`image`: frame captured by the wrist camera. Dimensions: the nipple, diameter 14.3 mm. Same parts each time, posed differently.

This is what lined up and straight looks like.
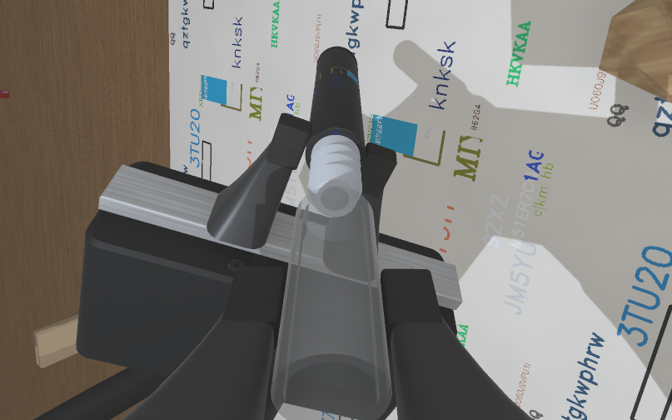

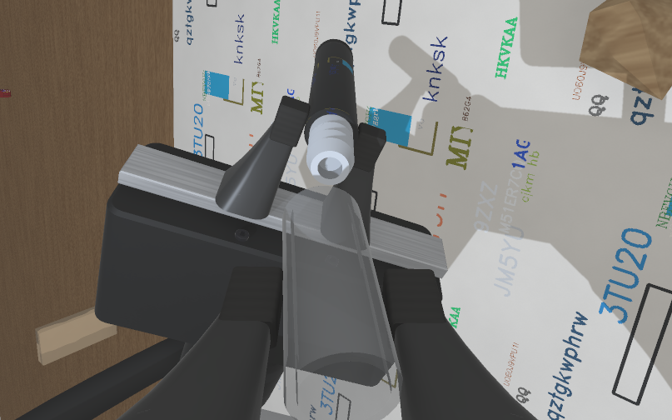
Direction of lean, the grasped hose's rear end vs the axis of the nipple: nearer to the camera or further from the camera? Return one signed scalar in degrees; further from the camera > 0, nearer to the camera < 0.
-0.4
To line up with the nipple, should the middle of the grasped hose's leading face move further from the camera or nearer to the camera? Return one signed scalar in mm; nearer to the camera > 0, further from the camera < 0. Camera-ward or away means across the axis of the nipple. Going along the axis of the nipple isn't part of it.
-1.4
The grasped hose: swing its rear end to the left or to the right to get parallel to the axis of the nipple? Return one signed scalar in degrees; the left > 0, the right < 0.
+6.0
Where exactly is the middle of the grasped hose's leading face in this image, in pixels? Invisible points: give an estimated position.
(321, 218)
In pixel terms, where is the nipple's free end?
(330, 168)

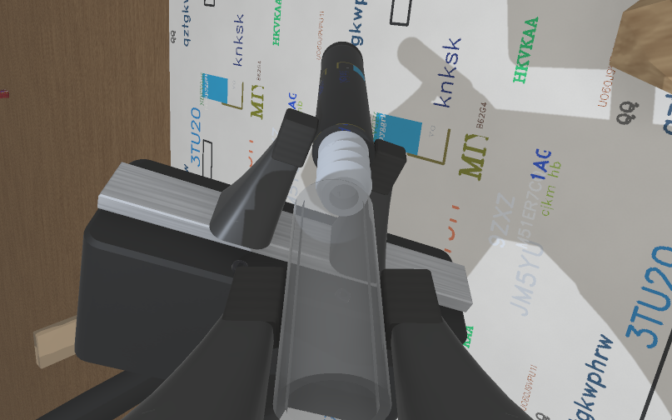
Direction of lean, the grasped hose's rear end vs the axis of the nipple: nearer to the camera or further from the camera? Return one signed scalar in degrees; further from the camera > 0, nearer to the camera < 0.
+6.5
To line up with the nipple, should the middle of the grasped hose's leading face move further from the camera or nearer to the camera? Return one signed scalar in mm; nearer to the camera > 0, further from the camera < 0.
+0.7
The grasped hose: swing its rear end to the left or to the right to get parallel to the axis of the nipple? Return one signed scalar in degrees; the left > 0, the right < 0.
+0.5
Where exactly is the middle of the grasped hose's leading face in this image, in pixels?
(333, 210)
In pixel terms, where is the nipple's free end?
(343, 197)

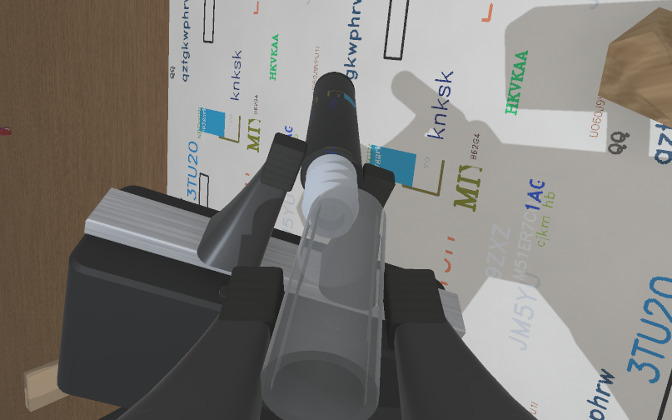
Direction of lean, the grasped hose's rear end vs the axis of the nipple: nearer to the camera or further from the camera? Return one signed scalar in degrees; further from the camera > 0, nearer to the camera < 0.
+3.6
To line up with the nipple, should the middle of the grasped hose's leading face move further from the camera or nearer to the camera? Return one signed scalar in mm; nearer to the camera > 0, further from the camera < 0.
-0.5
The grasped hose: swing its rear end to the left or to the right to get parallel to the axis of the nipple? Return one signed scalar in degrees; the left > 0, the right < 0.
-6.1
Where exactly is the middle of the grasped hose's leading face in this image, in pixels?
(347, 219)
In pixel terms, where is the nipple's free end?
(330, 218)

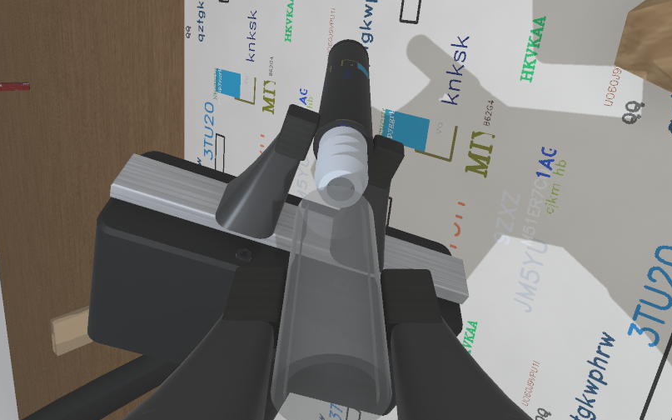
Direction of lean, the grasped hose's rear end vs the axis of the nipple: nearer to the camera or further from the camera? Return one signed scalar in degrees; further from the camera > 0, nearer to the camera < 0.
-0.6
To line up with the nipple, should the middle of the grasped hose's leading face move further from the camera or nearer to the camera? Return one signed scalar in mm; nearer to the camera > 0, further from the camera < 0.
+1.6
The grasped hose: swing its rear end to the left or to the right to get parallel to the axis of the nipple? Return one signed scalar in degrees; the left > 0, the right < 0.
+1.8
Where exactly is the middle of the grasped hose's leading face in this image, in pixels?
(334, 218)
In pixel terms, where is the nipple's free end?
(340, 189)

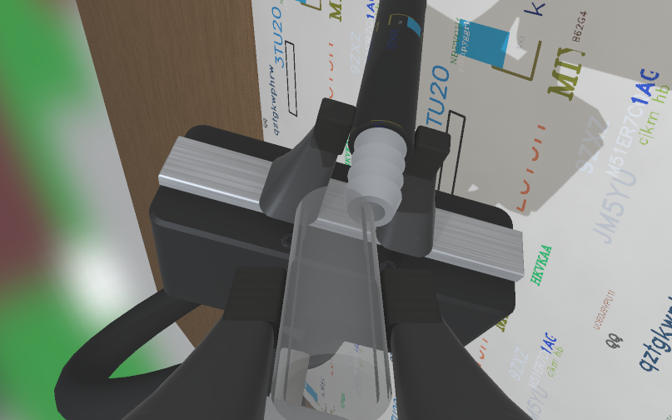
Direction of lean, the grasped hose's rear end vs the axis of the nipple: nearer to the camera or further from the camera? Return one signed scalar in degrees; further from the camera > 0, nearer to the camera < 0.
-16.8
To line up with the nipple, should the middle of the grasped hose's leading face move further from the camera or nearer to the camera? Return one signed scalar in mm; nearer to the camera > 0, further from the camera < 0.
+1.2
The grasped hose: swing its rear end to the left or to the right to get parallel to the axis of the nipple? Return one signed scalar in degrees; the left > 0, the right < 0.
+7.1
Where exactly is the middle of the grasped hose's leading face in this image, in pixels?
(334, 218)
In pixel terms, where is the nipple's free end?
(370, 211)

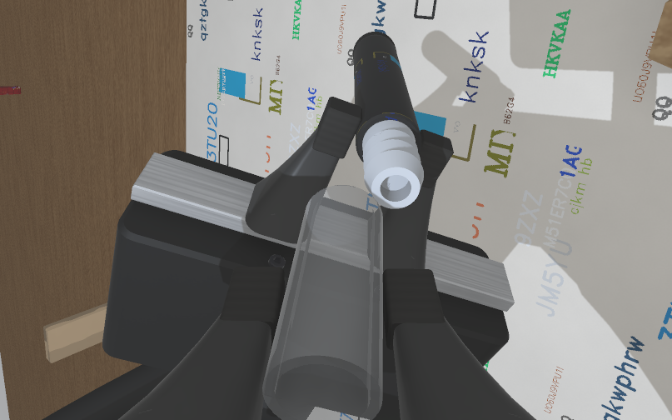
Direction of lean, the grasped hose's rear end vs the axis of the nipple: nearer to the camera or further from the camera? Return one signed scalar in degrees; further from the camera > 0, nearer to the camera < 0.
+0.3
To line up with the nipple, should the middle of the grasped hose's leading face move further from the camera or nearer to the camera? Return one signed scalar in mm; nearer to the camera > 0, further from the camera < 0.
+6.7
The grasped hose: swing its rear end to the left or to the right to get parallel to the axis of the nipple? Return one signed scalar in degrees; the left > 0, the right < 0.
-3.4
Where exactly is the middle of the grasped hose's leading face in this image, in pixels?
(343, 217)
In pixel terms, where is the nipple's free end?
(395, 188)

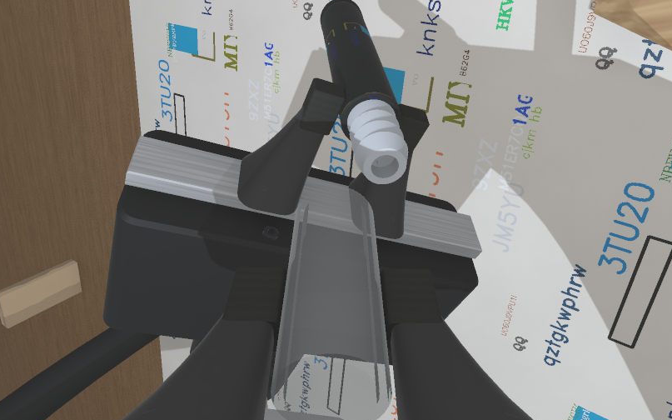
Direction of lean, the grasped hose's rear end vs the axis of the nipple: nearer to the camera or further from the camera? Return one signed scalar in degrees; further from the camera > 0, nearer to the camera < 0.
-7.8
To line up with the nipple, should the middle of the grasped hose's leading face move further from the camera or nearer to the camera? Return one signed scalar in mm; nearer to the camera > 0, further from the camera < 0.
+2.1
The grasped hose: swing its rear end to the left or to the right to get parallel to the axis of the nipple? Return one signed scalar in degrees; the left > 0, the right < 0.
-4.2
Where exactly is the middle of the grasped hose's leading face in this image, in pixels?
(334, 218)
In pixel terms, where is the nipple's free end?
(384, 166)
